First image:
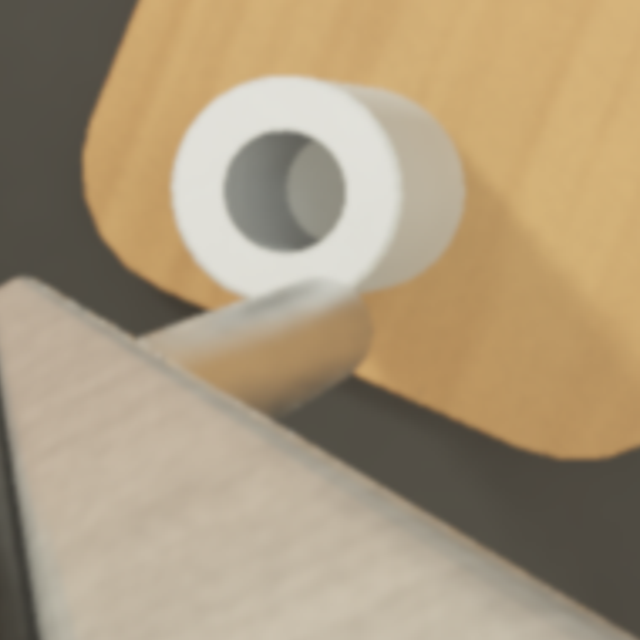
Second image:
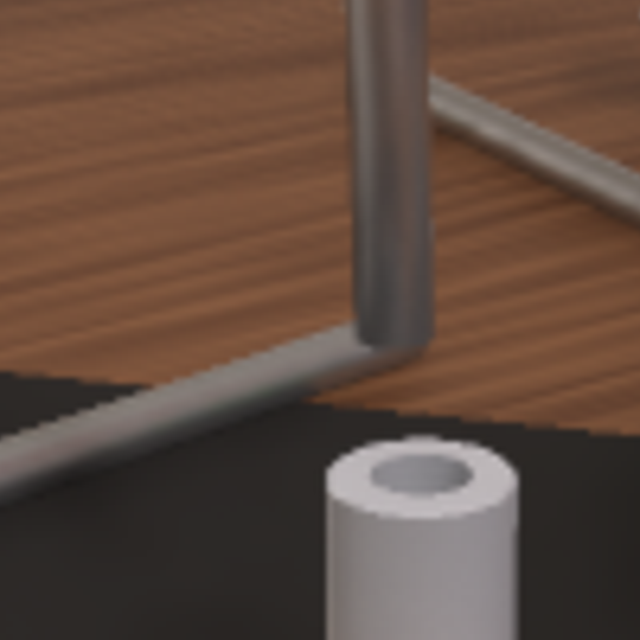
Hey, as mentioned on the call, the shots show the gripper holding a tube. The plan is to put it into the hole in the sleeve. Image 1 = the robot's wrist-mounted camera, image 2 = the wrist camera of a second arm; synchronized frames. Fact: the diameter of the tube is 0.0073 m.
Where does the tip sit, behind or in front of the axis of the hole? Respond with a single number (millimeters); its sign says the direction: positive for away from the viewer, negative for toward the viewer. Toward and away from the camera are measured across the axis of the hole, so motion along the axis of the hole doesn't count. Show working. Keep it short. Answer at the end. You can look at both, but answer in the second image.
Tip at (395, 335), hole at (421, 474)
Gap along the axis ≈ 8.9 mm
Pushed straight in, it lands at (394, 430)
Its miss has a component of 43.7 px away from the viewer
Scale that way ≈ 4.41 px/mm
Offset = 43.7 / 4.41 = 9.9 mm
Answer: 9.9

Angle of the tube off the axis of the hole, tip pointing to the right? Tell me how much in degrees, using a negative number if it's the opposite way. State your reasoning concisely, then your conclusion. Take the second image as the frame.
Tip at (395, 335)
20 mm back along its center line: (389, 116)
If it were straight, that would be at (397, 117)
The difference has a component of 8.0 px to the left
At about 11.47 px/mm, that's 8.0 / 11.47 = 0.7 mm
Its back end leans asin(0.7 / 20) = 2° that way, so its tip points to the right
Answer: 2

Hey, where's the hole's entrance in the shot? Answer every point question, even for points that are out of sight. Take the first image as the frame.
(284, 191)

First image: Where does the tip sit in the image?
(319, 329)

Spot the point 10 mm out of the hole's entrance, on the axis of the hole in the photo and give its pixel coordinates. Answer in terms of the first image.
(255, 192)

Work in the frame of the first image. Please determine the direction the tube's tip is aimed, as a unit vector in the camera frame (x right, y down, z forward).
[0.35, 0.04, 0.93]

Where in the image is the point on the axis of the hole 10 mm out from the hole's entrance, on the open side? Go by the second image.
(422, 364)

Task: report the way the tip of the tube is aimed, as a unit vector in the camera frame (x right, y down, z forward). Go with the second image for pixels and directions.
[0.02, 0.99, 0.17]

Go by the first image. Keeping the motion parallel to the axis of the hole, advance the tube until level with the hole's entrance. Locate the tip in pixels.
(343, 323)

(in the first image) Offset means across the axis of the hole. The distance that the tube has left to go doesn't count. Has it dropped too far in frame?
Yes

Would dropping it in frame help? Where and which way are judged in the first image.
No
